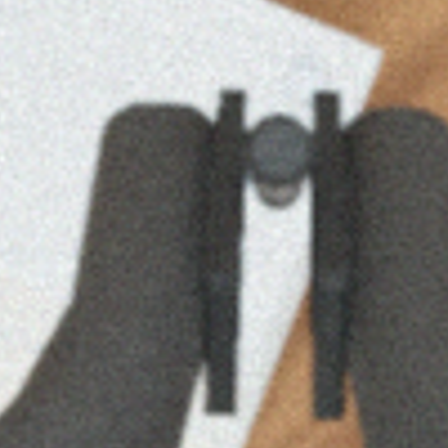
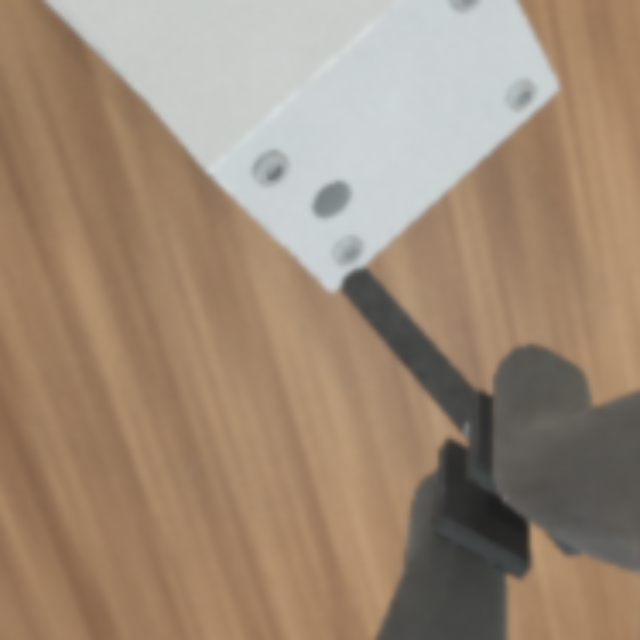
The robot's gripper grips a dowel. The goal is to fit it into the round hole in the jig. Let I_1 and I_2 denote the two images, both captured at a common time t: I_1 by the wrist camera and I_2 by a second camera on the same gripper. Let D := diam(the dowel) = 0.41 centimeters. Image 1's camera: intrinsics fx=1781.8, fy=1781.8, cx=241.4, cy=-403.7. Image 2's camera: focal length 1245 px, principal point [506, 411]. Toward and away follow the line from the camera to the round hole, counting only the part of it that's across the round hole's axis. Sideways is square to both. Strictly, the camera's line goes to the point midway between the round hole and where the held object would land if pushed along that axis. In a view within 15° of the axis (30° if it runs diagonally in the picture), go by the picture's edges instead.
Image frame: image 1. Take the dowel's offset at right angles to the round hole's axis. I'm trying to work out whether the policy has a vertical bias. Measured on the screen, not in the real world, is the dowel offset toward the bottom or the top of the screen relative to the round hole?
Bottom
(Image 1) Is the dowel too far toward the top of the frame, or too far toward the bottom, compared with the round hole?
Too far toward the bottom
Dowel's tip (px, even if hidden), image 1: [278, 184]
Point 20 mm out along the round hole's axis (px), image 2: [421, 297]
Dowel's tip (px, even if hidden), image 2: [354, 279]
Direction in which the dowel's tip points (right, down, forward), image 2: [-0.53, -0.59, 0.61]
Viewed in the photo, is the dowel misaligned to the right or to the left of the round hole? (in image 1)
Right
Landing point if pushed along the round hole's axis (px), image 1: [268, 215]
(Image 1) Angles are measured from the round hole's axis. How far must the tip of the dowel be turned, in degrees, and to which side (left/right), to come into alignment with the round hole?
3.5 degrees, left
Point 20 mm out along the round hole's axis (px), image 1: [250, 104]
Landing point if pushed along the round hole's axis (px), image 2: [292, 209]
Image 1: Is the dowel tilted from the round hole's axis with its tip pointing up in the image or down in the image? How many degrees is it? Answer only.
Up, 8.3 deg
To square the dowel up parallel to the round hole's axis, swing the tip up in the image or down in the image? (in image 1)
Down
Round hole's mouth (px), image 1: [239, 156]
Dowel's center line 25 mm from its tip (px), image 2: [463, 405]
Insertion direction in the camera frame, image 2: [-0.59, -0.65, 0.48]
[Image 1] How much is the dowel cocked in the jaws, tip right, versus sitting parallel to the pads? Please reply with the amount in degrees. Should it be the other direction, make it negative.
0.0
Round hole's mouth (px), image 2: [332, 200]
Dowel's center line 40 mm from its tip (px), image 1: [278, 156]
